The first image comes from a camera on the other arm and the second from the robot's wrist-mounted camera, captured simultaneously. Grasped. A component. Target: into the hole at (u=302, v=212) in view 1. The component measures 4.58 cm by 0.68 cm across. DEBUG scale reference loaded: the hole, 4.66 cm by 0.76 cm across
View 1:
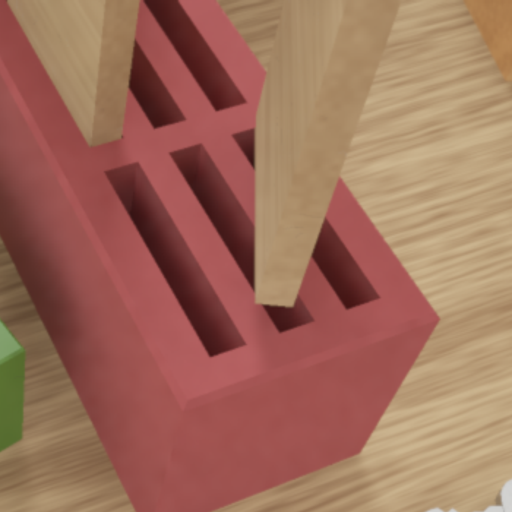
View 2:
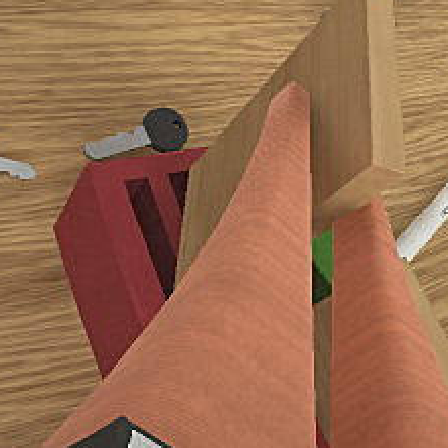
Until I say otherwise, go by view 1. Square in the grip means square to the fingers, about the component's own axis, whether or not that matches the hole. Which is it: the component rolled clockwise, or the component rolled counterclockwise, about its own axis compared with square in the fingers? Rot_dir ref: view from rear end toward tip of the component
Counterclockwise
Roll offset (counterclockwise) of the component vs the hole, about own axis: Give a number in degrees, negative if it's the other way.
-28
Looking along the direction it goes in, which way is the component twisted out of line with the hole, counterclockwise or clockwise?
It's twisted 28° clockwise out of line.
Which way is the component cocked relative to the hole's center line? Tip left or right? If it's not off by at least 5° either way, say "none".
none
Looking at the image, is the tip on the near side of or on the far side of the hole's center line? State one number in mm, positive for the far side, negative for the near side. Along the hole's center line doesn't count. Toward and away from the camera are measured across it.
-5
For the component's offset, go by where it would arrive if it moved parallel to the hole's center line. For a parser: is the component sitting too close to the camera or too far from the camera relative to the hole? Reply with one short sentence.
It is too close to the camera.
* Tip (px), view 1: (272, 207)
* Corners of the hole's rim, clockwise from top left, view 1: (230, 134), (263, 125), (380, 298), (346, 310)
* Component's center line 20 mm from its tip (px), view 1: (294, 133)
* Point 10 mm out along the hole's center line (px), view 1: (314, 178)
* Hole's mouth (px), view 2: (161, 251)
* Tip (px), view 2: (191, 240)
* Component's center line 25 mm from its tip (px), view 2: (227, 207)
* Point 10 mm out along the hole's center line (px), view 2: (172, 240)
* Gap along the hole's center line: 5 mm
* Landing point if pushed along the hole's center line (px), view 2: (185, 246)
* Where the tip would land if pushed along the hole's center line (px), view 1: (267, 223)
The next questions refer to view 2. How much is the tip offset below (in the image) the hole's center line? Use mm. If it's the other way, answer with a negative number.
-4
